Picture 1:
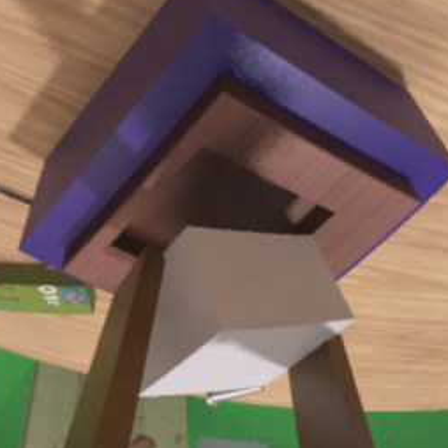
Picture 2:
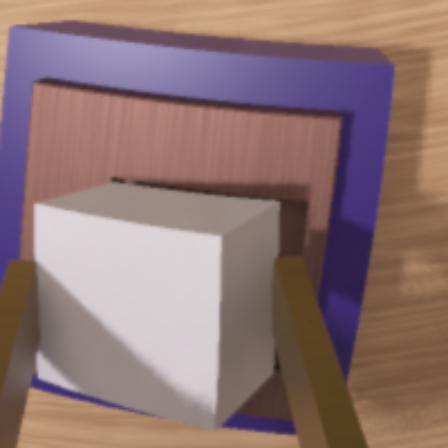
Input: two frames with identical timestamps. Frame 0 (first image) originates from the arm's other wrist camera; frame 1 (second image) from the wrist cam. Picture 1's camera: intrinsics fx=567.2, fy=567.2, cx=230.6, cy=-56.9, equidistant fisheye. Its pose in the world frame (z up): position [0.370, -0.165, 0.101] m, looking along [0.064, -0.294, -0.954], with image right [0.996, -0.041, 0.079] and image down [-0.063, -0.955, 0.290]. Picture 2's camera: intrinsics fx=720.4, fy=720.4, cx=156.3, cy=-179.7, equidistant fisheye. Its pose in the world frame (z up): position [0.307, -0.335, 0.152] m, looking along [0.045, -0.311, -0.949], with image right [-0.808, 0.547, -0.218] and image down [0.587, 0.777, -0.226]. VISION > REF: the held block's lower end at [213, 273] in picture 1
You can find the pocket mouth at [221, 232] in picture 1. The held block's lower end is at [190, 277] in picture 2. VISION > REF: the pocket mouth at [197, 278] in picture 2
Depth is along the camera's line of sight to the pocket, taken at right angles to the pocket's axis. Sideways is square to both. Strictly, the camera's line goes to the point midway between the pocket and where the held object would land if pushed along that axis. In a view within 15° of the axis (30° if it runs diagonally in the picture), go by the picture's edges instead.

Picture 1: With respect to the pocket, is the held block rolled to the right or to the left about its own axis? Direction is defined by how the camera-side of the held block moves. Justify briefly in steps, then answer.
Across its leading end, its midline runs from [147, 269] to [270, 274]
Matched to the pocket, that would run from [152, 265] to [265, 278]
So it's rolled about 6° to the left
So: Left

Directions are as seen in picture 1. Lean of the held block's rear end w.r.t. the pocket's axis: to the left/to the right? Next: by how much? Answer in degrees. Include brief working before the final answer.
Leading end at [213, 273]
20 mm back along its center line: [235, 333]
If it were straight, that would be at [218, 329]
The difference has a component of 17.4 px to the right
At about 3.88 px/mm, that's 17.4 / 3.88 = 4.5 mm
Its rear end leans asin(4.5 / 20) = 13° that way, so its leading end points to the left
So: Right, 13°

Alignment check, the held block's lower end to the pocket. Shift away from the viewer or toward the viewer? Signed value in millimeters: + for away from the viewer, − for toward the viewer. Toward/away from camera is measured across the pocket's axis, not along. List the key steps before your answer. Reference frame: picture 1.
Picture 1: leading end at [213, 273], pocket at [221, 232]
Picture 2: leading end at [190, 277], pocket at [197, 278]
Let g be the gap along the axis, d the offset away from picture 1's camera, and s the offset to the right in picture 1
s ≈ -3.4 mm
In picture 1 it looks 11.8 mm out along the axis: 0.72 g + 0.69 d + 0.01 s = 11.8
In picture 2 it looks 0.3 mm out along the axis: 0.42 g - 0.52 d + 0.74 s = 0.3
Solving: g = 12.2 mm, d = 4.4 mm
So: -4.4

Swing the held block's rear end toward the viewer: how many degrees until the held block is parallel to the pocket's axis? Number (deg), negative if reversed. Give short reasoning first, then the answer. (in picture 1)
If it were straight, the held block would be seen about 50° from end-on
It's seen about 63° from end-on
Its rear end leans 63 - 50 = 13° away from the viewer, so its leading end points toward the viewer
So: 13

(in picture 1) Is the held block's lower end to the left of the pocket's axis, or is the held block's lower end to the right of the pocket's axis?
Left

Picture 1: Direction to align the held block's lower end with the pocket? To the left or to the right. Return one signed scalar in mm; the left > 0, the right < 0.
-3.4
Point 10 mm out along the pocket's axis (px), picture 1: [224, 257]
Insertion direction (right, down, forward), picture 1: [-0.08, -0.29, 0.95]
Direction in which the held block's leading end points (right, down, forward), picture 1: [-0.31, -0.46, 0.83]
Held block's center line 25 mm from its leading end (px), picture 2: [131, 311]
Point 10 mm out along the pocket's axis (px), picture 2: [190, 294]
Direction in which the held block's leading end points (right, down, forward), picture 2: [0.50, 0.25, 0.83]
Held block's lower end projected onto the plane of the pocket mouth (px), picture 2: [199, 259]
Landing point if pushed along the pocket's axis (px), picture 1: [211, 243]
